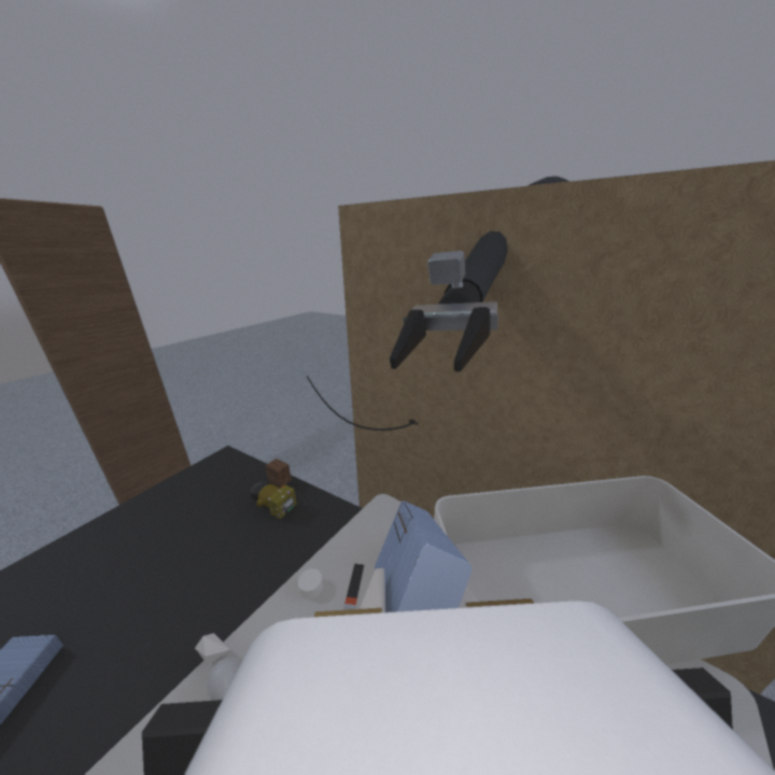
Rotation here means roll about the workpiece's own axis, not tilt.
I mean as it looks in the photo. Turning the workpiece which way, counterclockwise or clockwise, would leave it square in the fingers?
counterclockwise
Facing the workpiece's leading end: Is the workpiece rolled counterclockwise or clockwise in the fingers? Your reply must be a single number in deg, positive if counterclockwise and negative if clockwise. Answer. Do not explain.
+26.8
